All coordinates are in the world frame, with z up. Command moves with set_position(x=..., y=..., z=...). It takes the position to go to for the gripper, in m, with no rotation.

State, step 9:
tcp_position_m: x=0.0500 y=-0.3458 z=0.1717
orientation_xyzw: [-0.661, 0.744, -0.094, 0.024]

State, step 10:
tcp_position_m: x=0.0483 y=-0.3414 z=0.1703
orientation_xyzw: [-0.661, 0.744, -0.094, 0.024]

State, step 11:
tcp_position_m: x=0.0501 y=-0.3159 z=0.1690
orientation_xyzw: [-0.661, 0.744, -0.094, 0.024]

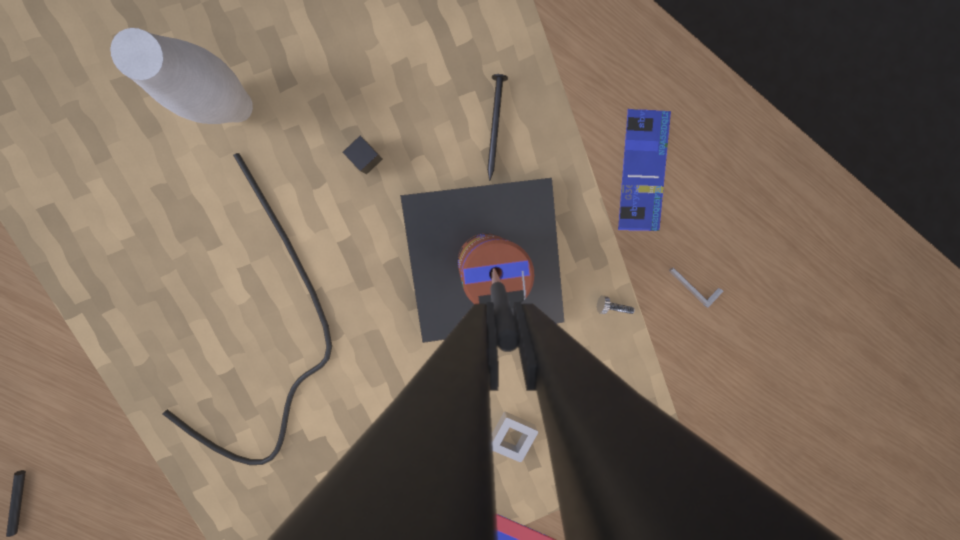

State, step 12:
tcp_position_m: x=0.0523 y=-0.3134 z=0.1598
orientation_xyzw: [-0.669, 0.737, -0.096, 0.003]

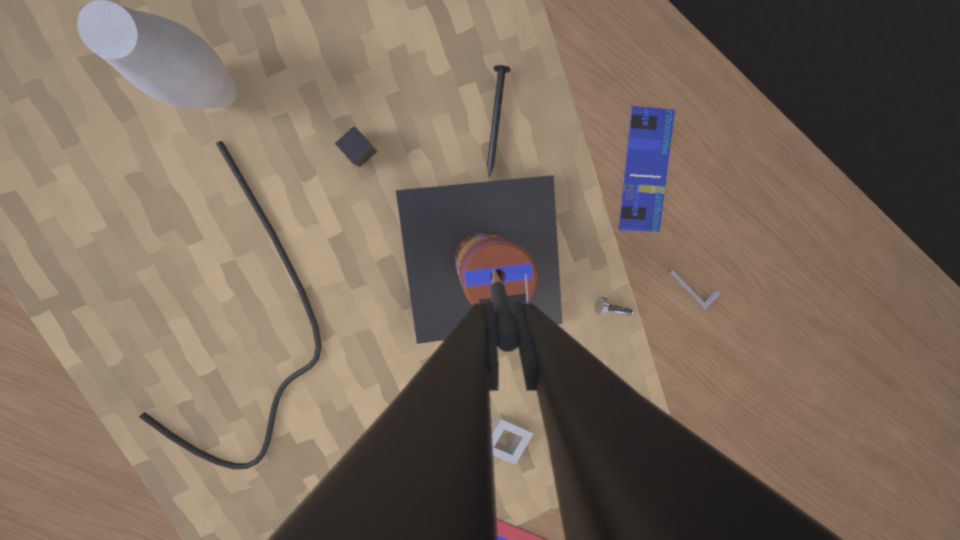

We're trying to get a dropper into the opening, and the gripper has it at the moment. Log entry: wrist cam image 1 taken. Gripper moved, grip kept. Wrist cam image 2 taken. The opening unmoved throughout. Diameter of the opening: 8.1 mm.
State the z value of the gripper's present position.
0.1598

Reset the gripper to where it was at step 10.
set_position(x=0.0483, y=-0.3414, z=0.1703)
